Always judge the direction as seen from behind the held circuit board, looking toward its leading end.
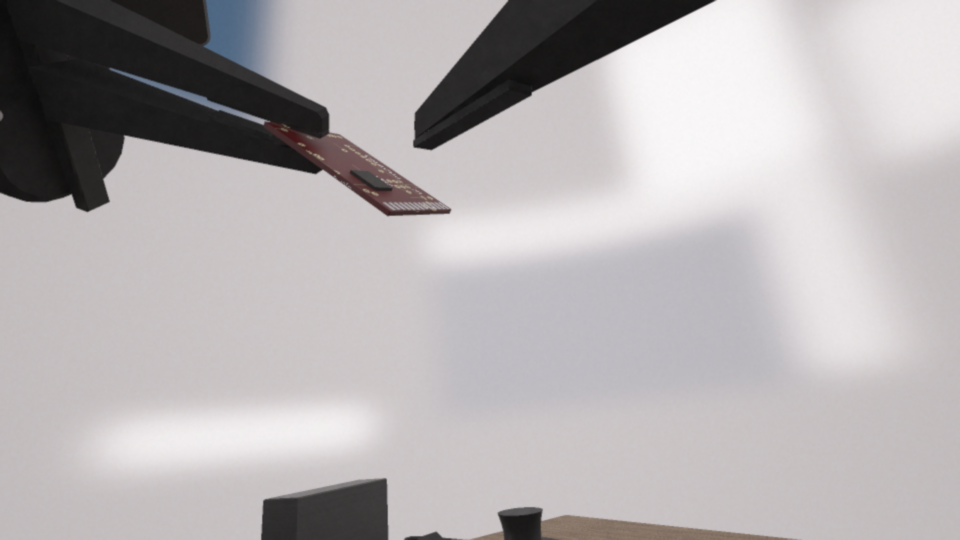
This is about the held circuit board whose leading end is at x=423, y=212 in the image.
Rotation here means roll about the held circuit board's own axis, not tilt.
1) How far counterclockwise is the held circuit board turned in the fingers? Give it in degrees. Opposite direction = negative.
18
